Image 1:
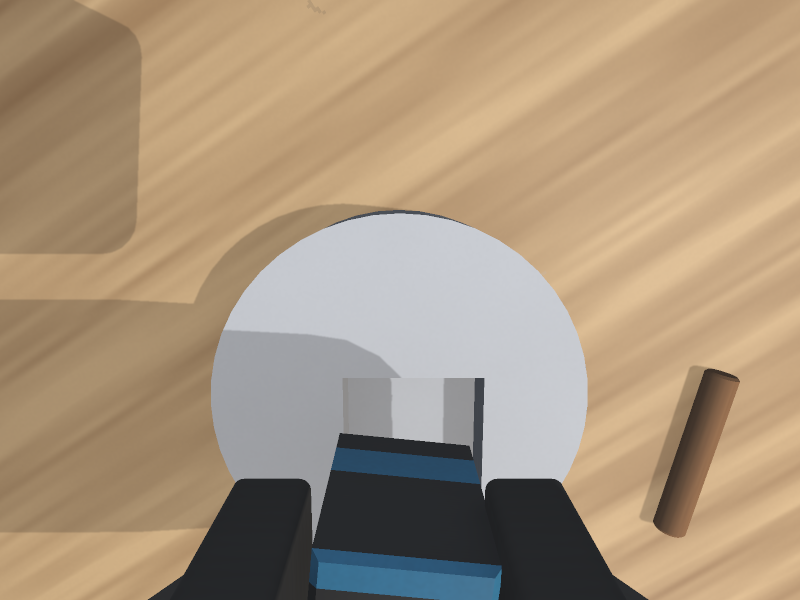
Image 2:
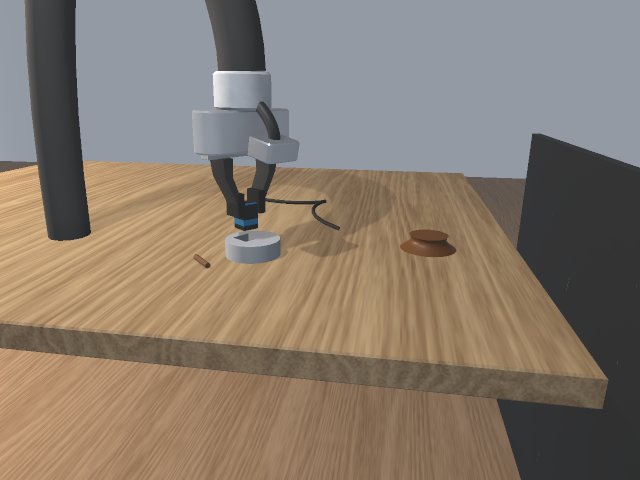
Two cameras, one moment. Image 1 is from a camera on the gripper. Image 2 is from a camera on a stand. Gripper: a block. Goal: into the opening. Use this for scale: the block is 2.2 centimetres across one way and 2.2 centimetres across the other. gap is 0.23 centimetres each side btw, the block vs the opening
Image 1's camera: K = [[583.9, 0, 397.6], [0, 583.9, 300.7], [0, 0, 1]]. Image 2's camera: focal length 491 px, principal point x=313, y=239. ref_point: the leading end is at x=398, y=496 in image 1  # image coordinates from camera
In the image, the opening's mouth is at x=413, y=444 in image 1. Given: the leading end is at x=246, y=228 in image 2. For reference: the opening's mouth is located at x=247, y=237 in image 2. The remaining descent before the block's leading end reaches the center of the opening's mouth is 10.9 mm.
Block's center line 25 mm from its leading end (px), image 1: x=398, y=593
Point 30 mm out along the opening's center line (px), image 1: x=420, y=535
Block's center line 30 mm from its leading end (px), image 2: x=245, y=205
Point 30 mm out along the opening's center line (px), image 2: x=246, y=215
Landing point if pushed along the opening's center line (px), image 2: x=246, y=236
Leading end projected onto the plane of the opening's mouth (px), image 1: x=397, y=467
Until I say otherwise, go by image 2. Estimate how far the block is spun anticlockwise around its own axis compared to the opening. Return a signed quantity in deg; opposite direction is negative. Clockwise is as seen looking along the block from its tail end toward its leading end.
-5.9
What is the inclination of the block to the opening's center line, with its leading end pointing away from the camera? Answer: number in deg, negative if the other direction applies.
-0.3
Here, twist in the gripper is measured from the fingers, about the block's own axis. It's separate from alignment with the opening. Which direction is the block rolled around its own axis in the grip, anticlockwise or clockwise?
Clockwise
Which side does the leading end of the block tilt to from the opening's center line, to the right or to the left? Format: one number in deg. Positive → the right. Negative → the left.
-0.3
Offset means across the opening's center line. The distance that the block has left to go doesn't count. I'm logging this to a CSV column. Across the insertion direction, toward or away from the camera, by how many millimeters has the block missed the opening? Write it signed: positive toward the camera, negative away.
-5
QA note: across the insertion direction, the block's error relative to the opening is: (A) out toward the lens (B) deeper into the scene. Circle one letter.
B
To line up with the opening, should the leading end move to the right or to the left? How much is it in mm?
Right, 1 mm
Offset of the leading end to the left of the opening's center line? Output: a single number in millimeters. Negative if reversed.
1
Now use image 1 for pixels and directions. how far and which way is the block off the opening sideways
3 mm left
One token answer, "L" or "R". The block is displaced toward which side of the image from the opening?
L
